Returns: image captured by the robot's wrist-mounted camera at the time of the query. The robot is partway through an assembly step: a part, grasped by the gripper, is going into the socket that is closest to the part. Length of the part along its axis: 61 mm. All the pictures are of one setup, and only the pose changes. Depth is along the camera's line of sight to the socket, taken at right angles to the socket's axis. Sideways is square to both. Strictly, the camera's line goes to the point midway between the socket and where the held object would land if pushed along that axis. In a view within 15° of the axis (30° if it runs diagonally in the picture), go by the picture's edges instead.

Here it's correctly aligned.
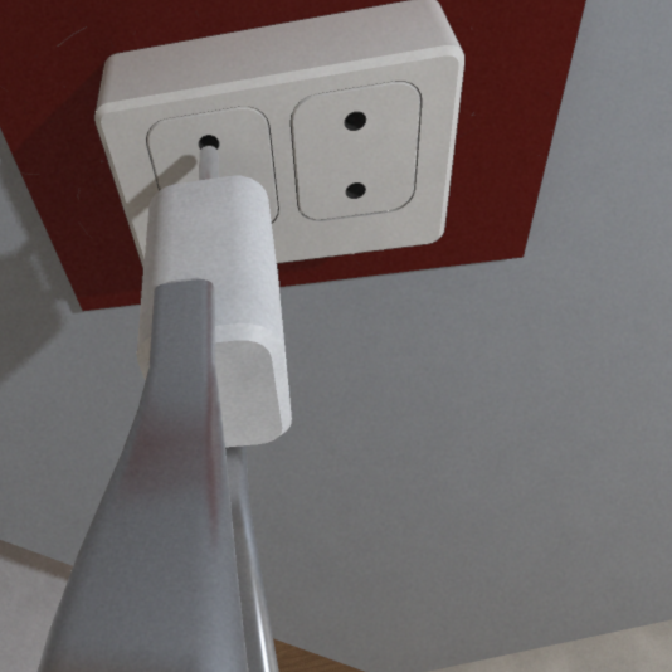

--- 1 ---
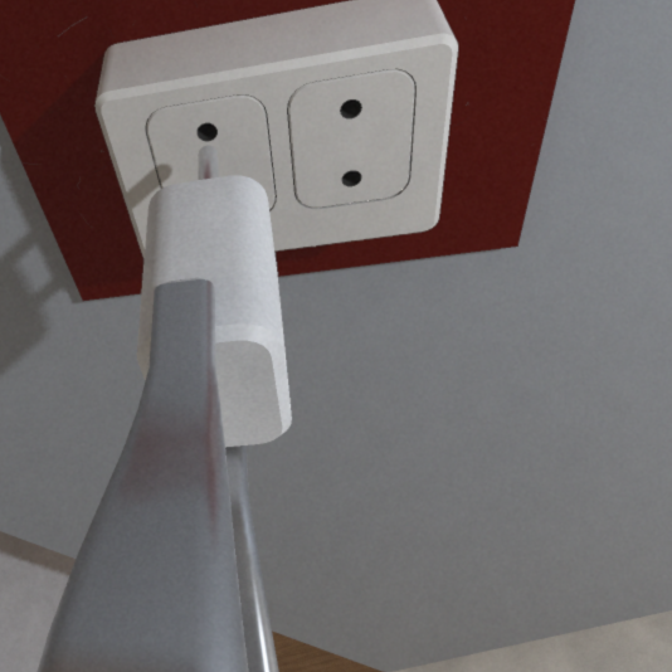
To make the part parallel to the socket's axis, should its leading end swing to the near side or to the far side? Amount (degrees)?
0 degrees

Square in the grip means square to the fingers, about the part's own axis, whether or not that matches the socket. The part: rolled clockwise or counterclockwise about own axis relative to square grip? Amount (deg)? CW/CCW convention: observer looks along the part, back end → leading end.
0 degrees

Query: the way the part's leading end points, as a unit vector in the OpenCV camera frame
[0.01, -0.77, 0.64]

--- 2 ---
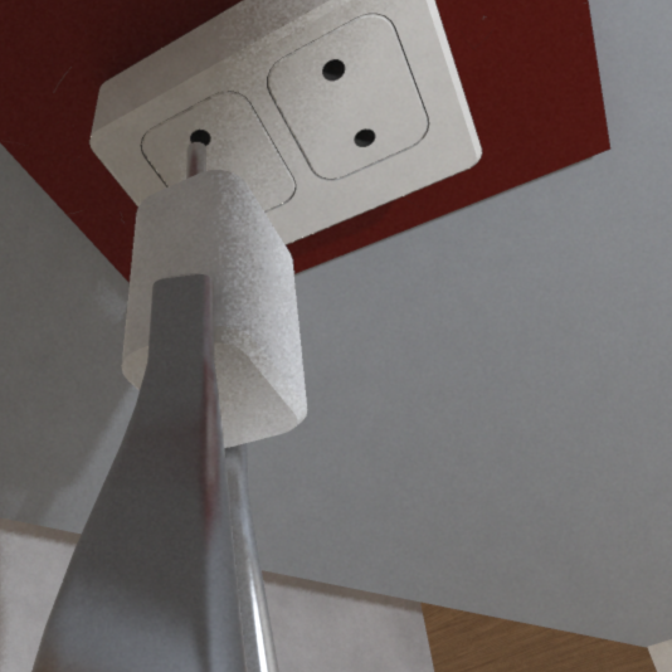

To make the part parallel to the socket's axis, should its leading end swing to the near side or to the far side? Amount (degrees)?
Far side, 3 degrees

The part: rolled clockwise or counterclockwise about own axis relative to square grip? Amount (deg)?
Counterclockwise, 19 degrees

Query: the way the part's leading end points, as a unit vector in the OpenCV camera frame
[0.02, -0.80, 0.61]

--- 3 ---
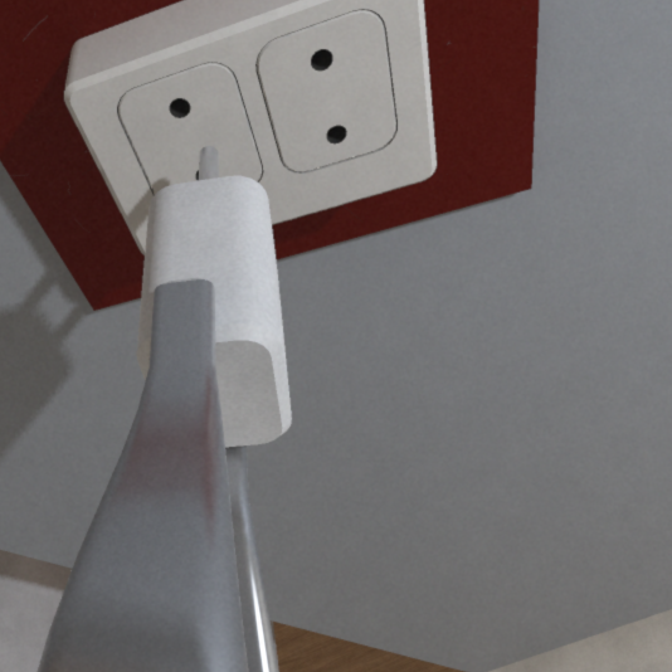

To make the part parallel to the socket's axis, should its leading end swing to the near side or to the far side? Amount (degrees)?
Far side, 2 degrees

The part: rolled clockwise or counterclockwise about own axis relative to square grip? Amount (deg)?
0 degrees

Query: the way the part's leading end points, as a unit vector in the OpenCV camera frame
[0.02, -0.77, 0.64]

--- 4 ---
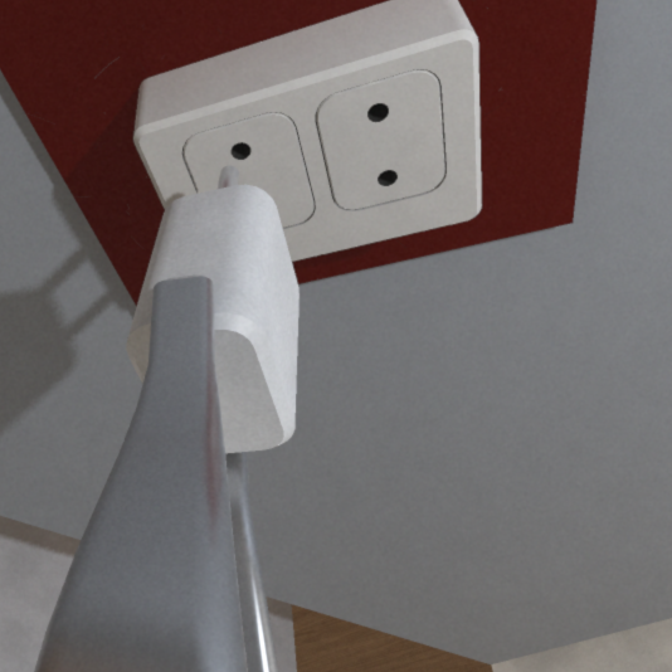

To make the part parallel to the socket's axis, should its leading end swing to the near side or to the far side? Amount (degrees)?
Near side, 6 degrees

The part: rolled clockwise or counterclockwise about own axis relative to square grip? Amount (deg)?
Counterclockwise, 8 degrees

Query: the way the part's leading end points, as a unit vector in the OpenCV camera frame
[0.14, -0.70, 0.70]

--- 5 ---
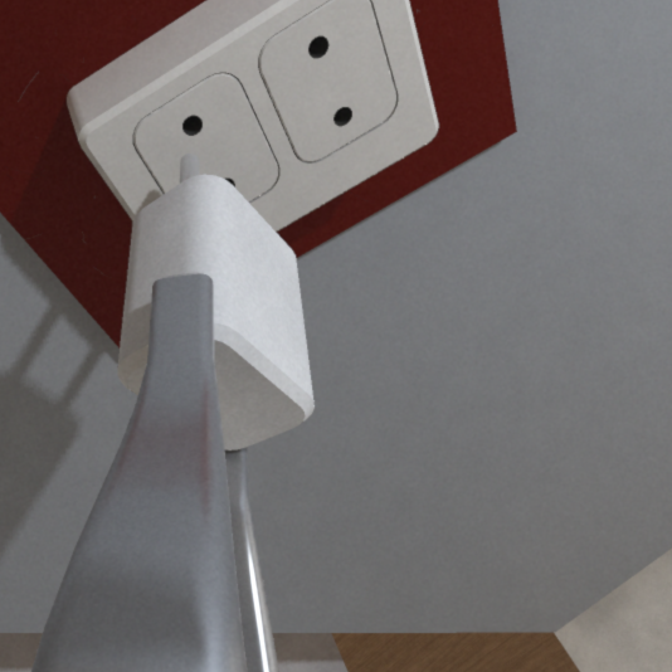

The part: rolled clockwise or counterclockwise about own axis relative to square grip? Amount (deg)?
Counterclockwise, 28 degrees

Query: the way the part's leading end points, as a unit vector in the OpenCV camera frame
[0.02, -0.77, 0.64]

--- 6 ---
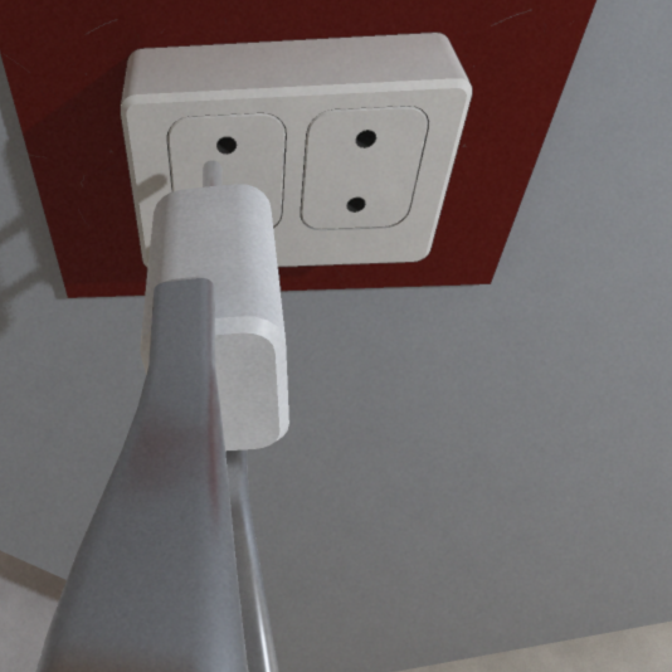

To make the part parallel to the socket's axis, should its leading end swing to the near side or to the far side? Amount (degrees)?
Near side, 4 degrees

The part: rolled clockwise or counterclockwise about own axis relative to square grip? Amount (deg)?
Clockwise, 3 degrees

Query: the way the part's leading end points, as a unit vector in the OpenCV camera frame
[0.02, -0.72, 0.70]
